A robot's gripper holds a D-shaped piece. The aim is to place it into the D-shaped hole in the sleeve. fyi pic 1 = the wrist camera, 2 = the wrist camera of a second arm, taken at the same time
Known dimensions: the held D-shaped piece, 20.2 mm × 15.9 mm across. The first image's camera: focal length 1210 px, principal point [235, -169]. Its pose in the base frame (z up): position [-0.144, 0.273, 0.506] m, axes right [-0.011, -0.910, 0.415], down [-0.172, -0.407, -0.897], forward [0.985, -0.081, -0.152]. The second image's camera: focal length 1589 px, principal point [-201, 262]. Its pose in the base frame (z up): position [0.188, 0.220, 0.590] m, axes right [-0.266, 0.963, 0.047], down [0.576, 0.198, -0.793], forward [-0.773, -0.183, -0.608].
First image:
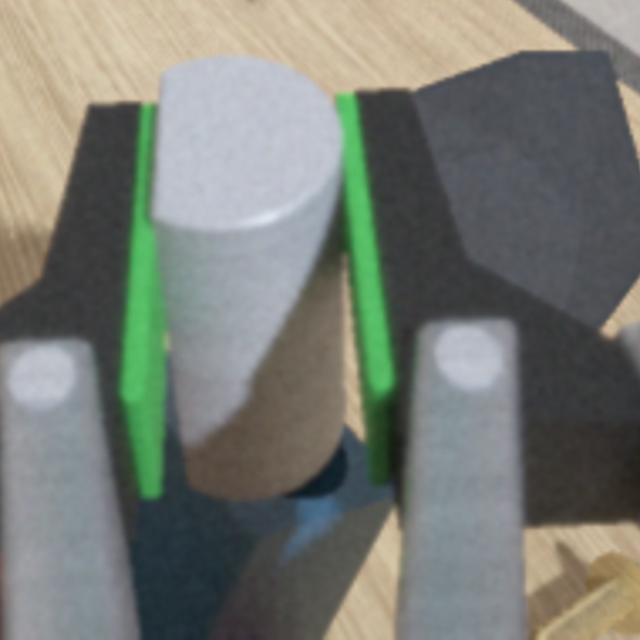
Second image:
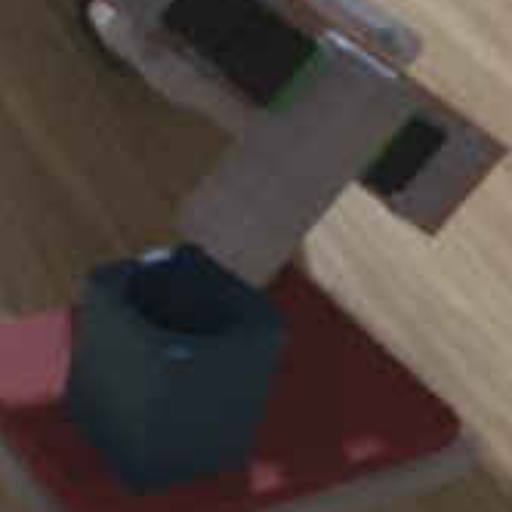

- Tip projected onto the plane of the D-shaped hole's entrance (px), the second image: [216, 280]
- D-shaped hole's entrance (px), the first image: [262, 424]
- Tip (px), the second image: [223, 254]
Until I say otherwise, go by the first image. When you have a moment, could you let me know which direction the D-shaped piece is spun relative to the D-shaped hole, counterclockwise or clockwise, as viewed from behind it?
Clockwise
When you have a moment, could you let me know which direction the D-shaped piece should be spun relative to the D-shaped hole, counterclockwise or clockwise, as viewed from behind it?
Counterclockwise
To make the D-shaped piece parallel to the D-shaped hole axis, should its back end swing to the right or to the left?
Right
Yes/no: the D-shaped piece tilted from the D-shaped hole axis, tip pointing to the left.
No
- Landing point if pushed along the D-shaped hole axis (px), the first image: [225, 446]
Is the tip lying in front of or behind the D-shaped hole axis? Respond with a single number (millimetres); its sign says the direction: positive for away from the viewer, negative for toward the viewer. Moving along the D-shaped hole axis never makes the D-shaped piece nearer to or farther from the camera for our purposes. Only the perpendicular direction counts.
-7
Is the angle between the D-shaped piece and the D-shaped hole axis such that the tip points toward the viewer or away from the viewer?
Away
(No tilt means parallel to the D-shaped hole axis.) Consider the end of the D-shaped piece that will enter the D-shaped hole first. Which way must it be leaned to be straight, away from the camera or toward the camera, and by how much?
Toward the camera, 30°
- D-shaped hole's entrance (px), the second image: [187, 296]
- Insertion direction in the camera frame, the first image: [-0.42, 0.90, 0.15]
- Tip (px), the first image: [246, 404]
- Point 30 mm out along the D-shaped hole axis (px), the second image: [225, 143]
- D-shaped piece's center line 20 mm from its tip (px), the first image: [235, 273]
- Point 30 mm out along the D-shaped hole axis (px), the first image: [383, 186]
